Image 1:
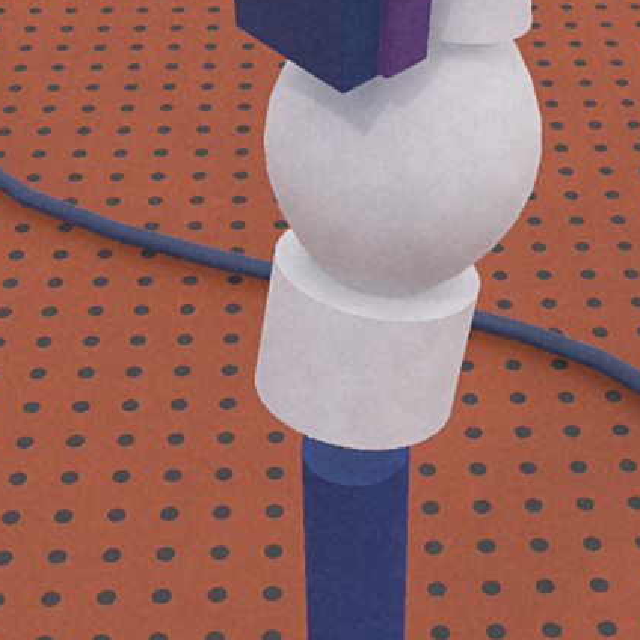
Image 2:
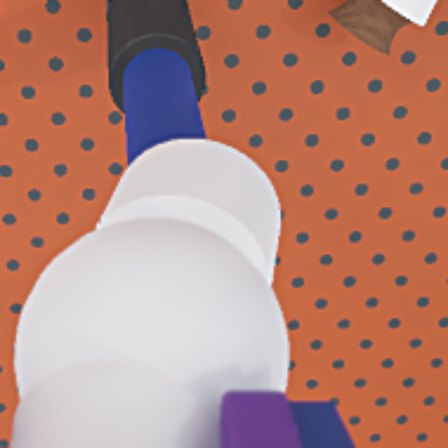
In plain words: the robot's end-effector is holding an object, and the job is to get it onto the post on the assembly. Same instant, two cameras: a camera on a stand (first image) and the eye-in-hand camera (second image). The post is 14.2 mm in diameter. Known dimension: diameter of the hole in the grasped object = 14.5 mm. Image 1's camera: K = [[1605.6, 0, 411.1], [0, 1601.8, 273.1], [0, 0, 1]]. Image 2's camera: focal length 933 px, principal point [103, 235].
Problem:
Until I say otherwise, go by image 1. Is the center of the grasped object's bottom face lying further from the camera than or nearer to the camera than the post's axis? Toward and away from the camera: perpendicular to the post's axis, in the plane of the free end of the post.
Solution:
Nearer
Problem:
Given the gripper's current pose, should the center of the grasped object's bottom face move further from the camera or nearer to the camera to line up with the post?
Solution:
Further
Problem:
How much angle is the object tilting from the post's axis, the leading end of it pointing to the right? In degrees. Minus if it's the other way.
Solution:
-9
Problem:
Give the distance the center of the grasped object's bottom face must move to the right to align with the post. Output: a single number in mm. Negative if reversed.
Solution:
0.3
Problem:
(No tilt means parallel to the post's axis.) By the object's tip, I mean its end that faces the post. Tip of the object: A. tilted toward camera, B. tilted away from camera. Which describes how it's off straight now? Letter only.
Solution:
A
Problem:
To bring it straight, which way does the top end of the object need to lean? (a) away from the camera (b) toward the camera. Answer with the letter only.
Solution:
b
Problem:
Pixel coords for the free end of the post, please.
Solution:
[355, 445]
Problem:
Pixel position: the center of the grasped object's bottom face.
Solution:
[353, 391]
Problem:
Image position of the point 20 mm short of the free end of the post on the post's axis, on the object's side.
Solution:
[355, 331]
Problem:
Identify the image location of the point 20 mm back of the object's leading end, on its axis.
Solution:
[380, 252]
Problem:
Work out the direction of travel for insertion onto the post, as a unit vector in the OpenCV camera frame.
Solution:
[-0.02, 0.77, 0.64]
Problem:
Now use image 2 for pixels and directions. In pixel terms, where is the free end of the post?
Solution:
[172, 188]
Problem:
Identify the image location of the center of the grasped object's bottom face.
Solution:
[196, 214]
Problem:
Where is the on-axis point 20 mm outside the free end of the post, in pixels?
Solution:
[181, 251]
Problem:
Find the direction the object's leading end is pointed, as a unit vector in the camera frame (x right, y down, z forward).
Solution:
[0.23, -0.48, 0.84]
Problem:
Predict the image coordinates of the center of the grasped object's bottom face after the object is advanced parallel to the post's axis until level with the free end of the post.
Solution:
[189, 176]
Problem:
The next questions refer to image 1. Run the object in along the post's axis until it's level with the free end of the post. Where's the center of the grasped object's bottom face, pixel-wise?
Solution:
[353, 464]
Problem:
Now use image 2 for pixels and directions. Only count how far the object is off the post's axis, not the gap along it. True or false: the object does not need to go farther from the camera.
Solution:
False
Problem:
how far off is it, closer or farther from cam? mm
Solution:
closer, 1.7 mm
